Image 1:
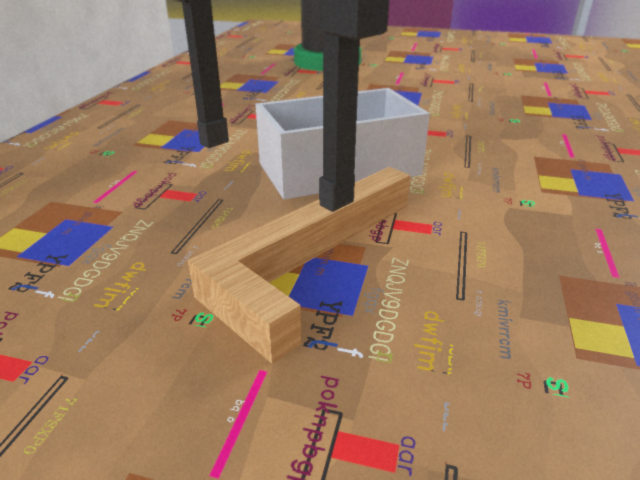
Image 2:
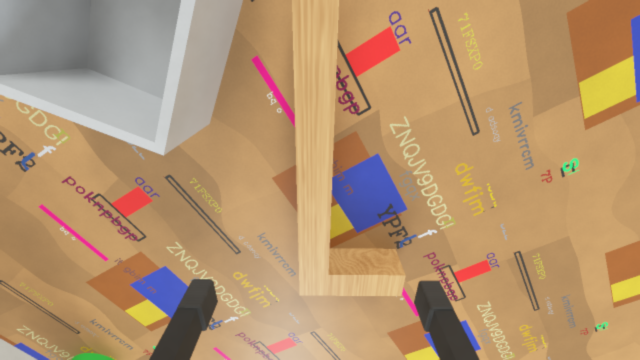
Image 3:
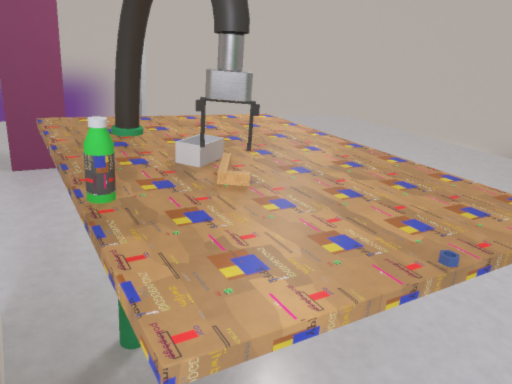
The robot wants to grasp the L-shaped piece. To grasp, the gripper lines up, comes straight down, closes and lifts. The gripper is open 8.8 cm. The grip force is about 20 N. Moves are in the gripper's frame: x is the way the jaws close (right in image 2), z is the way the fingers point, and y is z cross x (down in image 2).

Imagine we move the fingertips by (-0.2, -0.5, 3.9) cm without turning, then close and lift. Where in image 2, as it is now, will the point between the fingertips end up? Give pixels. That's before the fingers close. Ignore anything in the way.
(314, 228)

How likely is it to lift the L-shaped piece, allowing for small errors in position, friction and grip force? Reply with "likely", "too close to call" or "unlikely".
too close to call
